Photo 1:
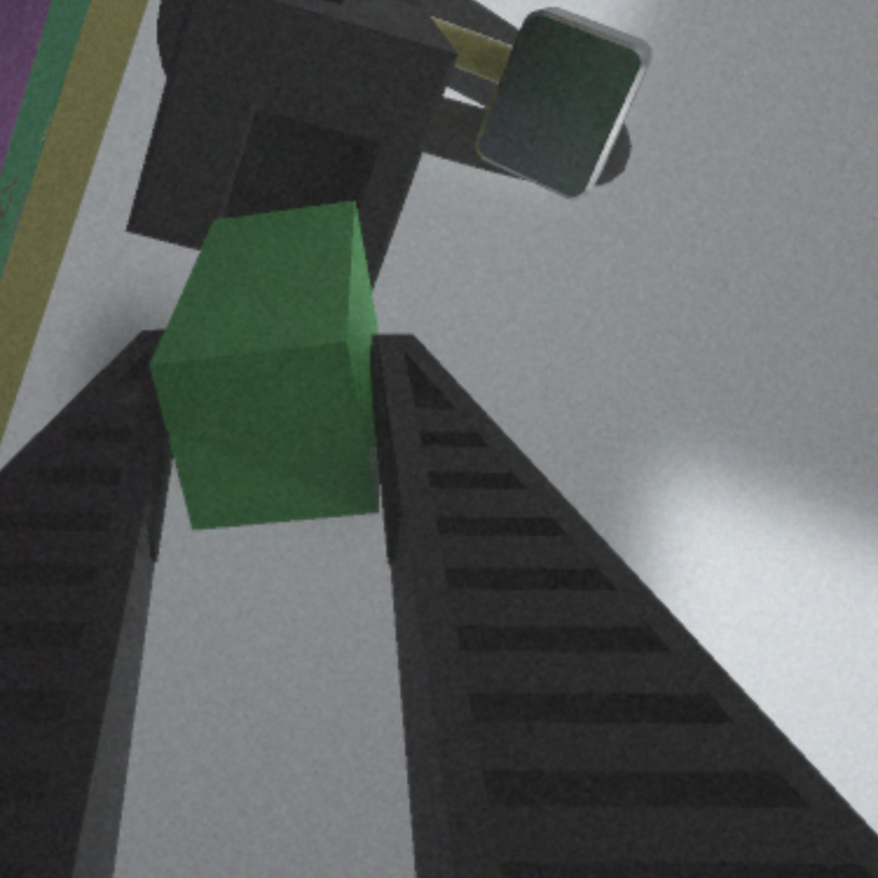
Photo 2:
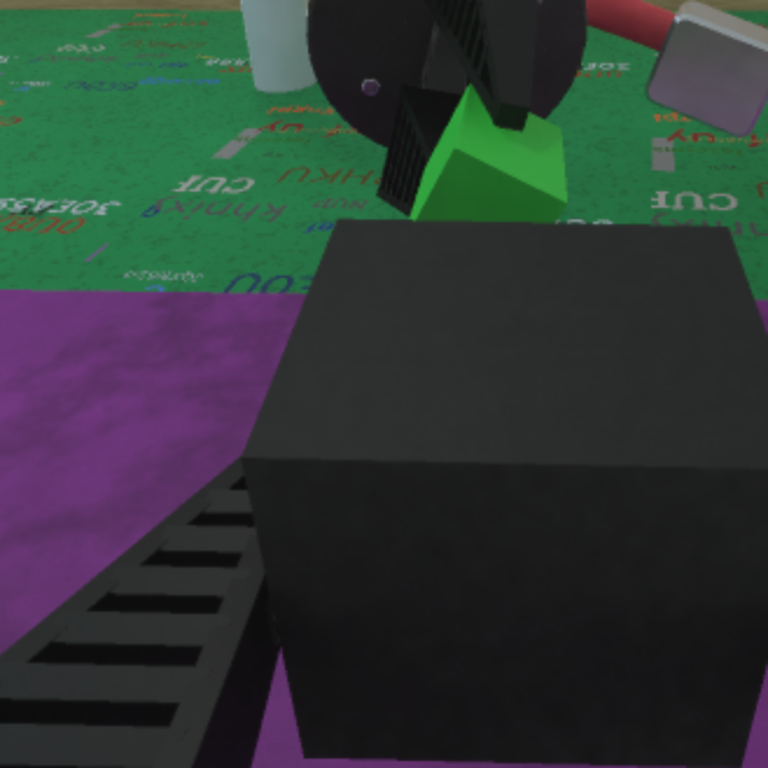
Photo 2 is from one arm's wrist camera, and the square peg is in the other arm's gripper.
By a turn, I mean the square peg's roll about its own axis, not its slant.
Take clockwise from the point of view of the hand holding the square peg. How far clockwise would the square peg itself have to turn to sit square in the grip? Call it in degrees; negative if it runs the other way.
12

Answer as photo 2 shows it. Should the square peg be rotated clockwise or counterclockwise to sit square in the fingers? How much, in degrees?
Counterclockwise, 12°

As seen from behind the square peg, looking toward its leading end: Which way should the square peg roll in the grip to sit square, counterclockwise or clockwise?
Clockwise

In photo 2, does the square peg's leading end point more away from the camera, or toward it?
Toward
